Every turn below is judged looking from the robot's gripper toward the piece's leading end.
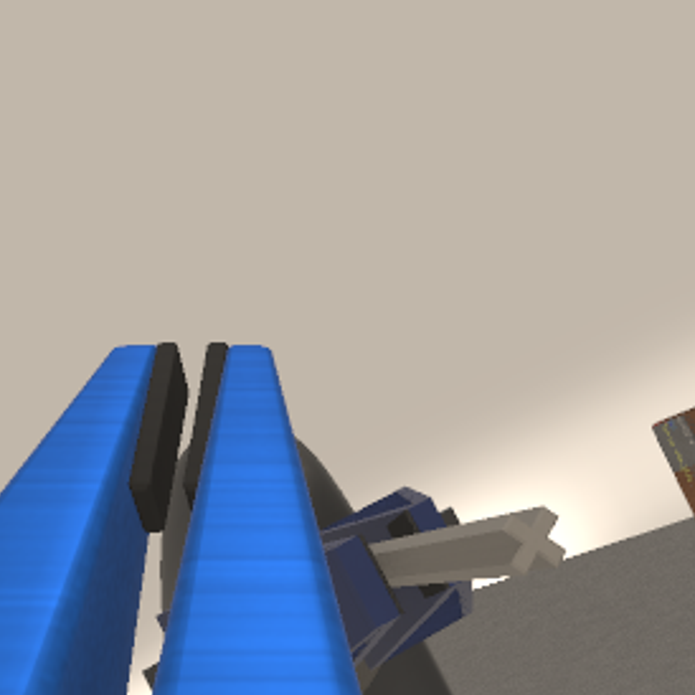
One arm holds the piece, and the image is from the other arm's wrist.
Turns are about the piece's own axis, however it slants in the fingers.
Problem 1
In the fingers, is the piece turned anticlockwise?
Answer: No
